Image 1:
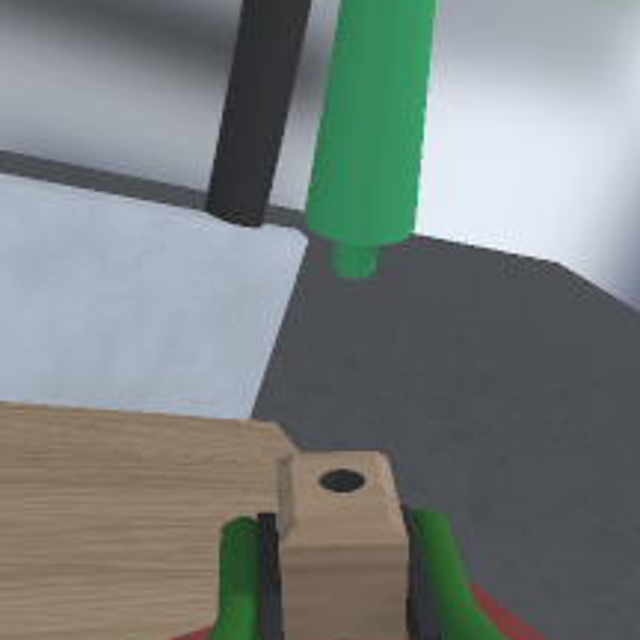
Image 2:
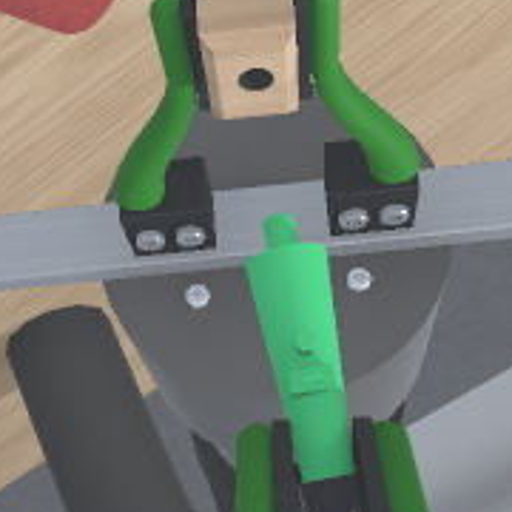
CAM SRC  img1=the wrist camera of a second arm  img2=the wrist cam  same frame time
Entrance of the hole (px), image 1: [341, 480]
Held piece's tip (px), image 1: [352, 270]
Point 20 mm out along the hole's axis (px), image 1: [342, 311]
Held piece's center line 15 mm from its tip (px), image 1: [372, 123]
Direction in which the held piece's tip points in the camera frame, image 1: [-0.06, 0.77, 0.63]
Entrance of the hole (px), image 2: [255, 80]
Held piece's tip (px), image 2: [277, 218]
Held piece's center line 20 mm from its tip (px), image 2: [306, 363]
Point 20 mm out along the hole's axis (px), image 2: [267, 200]
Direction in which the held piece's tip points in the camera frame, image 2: [-0.18, -0.97, 0.18]
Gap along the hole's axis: 23.7 mm
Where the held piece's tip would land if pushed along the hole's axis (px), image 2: [263, 72]
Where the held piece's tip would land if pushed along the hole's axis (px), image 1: [351, 473]
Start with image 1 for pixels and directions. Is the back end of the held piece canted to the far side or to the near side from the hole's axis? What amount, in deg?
10° to the near side
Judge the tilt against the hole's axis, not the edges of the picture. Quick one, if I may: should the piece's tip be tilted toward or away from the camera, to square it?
Toward
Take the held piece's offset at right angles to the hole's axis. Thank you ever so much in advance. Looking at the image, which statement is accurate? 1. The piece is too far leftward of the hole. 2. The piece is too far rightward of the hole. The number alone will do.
2
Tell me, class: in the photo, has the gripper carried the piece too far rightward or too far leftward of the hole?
It has carried it too far rightward.
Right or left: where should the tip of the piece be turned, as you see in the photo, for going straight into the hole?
right
